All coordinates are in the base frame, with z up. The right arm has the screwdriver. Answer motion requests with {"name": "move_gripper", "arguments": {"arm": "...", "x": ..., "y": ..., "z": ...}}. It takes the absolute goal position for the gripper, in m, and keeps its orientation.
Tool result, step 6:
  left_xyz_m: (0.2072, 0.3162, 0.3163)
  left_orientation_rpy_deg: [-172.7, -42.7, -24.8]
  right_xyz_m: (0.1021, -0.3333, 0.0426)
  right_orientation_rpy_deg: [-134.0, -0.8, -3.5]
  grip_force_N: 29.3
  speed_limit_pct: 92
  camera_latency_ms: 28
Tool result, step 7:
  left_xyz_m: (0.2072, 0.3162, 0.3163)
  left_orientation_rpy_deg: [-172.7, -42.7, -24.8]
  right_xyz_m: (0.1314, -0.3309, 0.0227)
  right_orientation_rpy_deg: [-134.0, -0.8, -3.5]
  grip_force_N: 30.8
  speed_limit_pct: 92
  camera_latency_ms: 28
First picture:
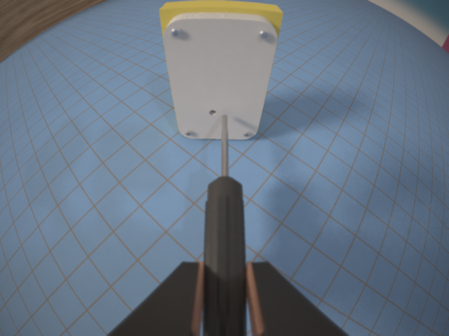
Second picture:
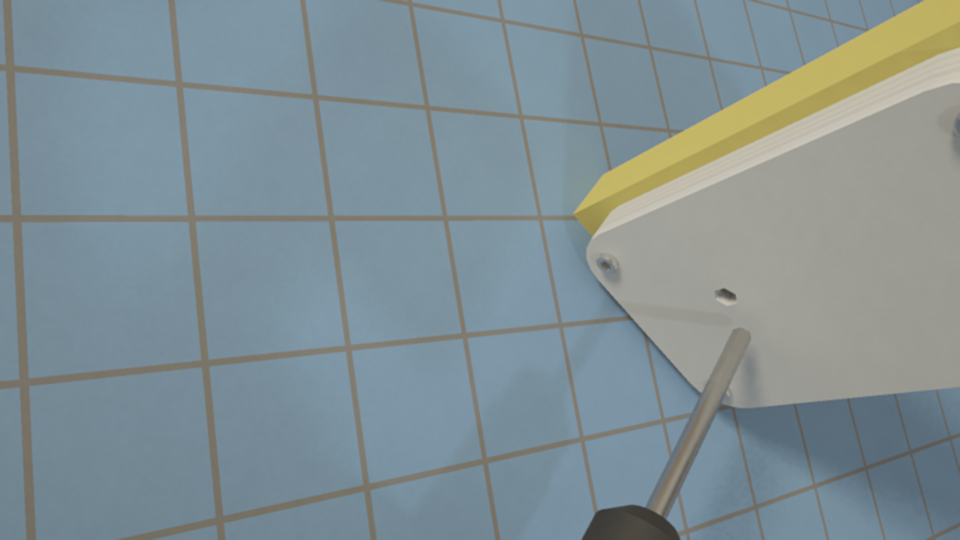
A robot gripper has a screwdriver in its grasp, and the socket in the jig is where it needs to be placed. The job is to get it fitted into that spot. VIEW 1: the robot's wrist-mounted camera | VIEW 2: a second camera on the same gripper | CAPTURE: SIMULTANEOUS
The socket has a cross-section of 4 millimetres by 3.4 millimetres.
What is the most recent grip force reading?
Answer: 30.8 N

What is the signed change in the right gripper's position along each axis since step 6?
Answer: (0.0293, 0.0024, -0.0199)

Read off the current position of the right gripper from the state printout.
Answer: (0.1314, -0.3309, 0.0227)
